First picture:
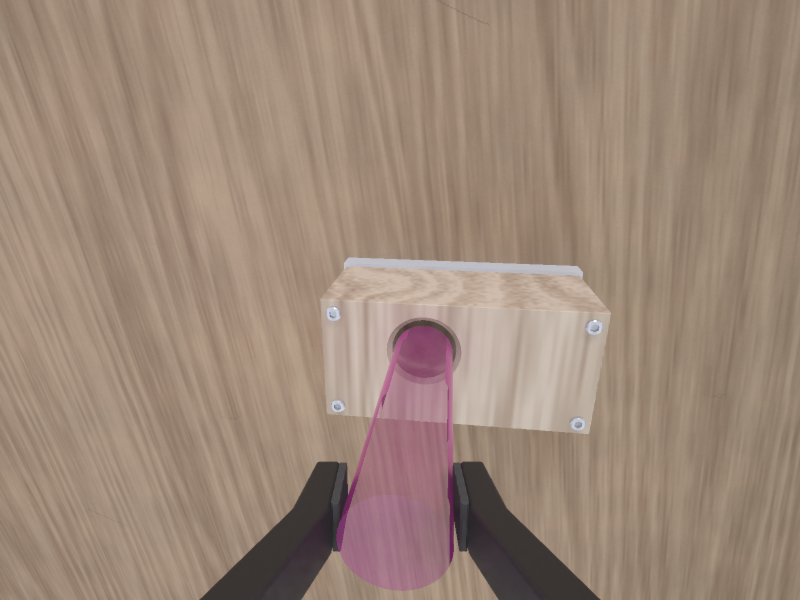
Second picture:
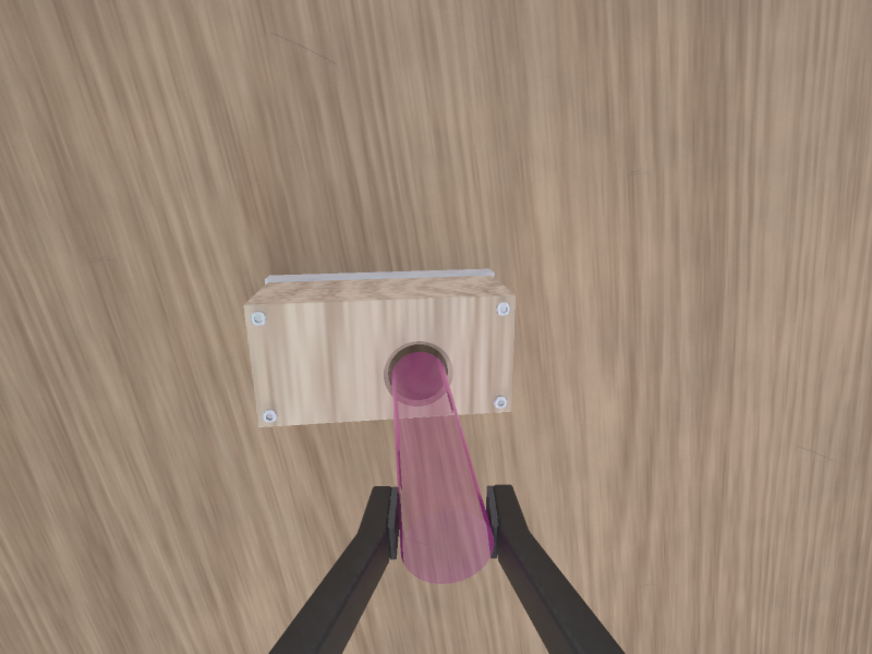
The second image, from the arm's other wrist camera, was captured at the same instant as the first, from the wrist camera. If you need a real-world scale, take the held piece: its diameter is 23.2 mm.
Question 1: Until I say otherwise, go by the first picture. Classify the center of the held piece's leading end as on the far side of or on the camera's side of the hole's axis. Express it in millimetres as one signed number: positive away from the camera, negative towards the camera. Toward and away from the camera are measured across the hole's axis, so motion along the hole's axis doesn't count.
-0.3
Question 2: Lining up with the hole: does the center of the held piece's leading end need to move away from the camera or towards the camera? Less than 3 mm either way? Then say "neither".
neither
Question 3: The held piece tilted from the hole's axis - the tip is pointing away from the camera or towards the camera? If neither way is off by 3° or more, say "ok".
away
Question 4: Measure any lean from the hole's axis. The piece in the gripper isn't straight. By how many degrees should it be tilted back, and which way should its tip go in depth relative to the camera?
4°, tip toward the camera
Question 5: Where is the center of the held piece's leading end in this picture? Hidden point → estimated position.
(423, 352)
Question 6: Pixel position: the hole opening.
(423, 351)
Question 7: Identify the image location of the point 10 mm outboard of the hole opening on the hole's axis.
(421, 363)
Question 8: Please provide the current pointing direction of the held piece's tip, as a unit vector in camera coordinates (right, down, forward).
[0.11, -0.28, 0.95]
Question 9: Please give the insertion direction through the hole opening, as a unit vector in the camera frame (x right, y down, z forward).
[0.12, -0.35, 0.93]
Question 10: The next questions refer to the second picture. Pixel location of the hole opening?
(418, 374)
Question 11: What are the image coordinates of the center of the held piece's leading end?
(418, 375)
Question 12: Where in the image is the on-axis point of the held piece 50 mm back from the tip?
(429, 441)
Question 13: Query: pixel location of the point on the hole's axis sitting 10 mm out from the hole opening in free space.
(420, 383)
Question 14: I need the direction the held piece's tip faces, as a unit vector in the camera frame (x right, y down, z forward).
[-0.11, -0.35, 0.93]
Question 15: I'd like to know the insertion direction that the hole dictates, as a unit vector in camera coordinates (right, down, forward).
[-0.11, -0.28, 0.95]
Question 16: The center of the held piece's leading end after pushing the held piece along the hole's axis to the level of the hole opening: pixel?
(418, 375)
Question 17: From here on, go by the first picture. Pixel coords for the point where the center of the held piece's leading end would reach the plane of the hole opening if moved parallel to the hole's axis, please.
(423, 351)
